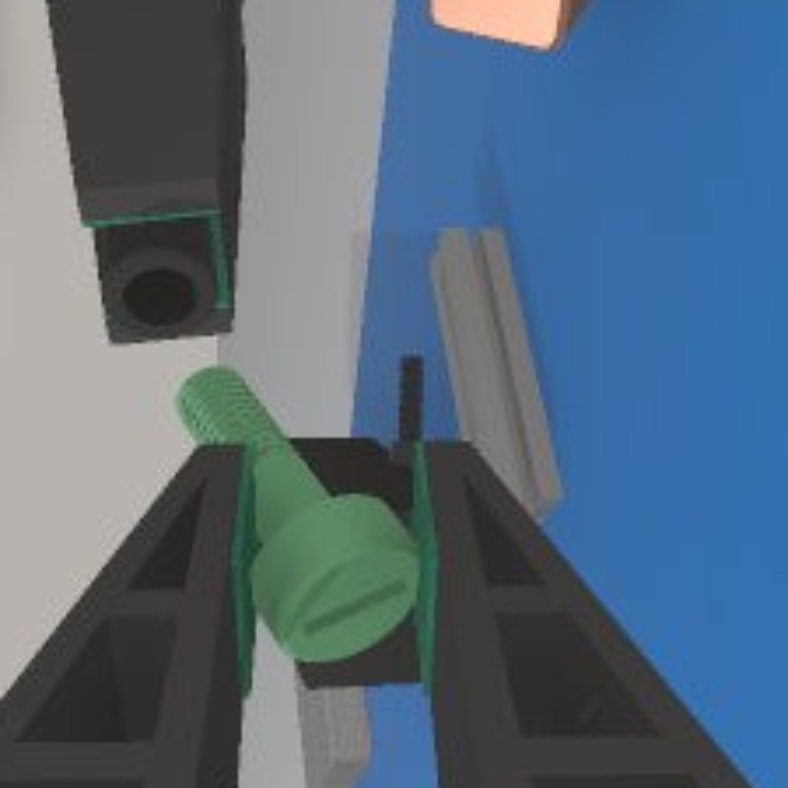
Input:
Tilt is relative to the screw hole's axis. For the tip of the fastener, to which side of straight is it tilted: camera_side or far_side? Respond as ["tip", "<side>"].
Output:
["tip", "far_side"]

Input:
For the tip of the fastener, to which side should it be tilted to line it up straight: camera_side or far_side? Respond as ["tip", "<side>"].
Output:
["tip", "camera_side"]

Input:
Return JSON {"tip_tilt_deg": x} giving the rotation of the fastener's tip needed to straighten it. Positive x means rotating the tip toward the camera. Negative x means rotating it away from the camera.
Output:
{"tip_tilt_deg": 7}

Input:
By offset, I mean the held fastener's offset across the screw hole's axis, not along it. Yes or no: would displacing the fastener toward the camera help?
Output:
Yes

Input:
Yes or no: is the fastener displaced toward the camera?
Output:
No

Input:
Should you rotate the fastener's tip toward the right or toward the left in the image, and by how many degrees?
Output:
Toward the right, 20°

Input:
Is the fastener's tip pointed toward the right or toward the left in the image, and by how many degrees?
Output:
Toward the left, 20°

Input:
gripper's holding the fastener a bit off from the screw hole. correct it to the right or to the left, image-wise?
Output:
to the left

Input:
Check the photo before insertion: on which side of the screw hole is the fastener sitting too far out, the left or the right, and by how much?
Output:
The right, 4.5 mm

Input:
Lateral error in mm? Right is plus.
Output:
4.5 mm
